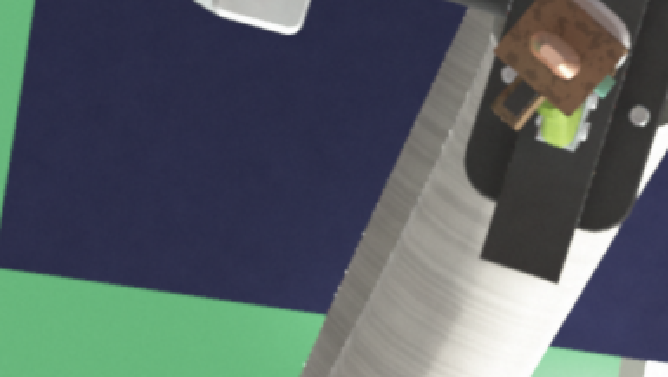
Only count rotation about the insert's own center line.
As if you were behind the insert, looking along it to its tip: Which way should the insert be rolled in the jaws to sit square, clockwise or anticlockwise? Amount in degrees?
24° clockwise
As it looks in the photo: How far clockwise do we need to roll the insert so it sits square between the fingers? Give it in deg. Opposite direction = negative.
-24
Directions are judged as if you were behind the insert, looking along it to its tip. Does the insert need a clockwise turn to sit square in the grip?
Yes
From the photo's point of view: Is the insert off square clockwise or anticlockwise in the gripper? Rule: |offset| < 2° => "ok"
Clockwise
